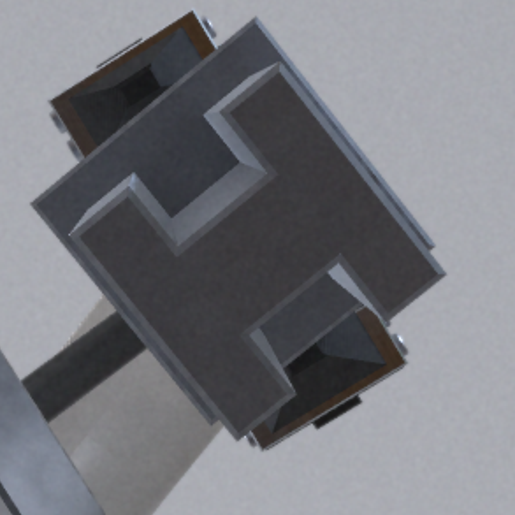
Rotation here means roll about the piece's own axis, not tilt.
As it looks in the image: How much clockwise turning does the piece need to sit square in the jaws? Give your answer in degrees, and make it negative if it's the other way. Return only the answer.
7.4
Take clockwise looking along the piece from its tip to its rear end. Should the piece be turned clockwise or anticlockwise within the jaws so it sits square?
Clockwise
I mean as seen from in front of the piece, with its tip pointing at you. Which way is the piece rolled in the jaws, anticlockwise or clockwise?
Anticlockwise
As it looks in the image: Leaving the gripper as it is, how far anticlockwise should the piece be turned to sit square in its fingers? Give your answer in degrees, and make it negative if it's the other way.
-7.4
